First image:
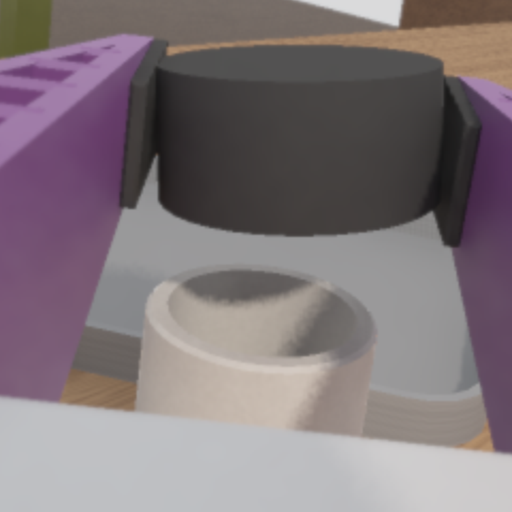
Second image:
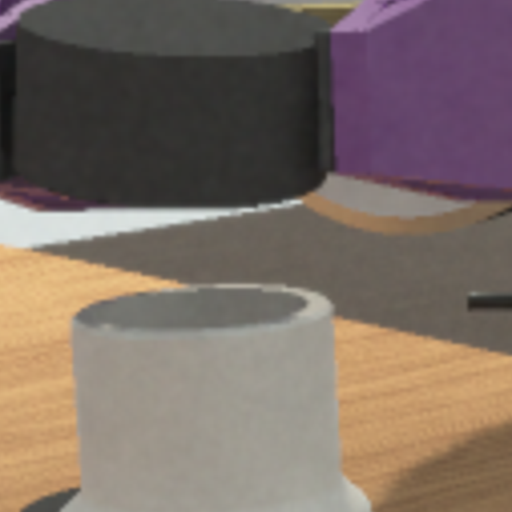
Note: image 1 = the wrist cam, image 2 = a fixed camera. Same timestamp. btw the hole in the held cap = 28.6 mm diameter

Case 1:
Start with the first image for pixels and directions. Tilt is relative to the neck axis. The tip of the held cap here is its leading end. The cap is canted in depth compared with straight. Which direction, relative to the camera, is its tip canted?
Toward the camera
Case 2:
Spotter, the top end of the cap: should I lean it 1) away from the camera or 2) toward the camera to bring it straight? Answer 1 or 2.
2
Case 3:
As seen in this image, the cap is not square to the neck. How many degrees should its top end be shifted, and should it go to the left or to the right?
7 degrees, to the right
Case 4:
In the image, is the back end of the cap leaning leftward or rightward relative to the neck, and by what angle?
Leftward, 7°
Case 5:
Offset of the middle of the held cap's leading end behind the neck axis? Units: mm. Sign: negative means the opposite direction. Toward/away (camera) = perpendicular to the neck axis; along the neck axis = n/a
0.1
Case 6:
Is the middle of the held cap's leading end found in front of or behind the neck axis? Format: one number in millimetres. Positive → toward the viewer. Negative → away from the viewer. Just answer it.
-0.1
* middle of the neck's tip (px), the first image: (263, 310)
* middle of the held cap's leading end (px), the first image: (299, 195)
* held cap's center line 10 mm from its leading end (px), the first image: (299, 111)
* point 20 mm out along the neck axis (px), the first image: (283, 151)
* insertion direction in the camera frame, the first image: [-0.13, 0.97, 0.21]
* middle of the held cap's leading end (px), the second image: (169, 170)
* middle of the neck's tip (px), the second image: (200, 308)
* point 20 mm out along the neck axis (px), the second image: (189, 122)
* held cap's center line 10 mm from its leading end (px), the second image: (173, 78)
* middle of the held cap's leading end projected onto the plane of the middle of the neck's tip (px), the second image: (178, 308)
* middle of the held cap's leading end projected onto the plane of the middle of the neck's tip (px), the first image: (283, 312)
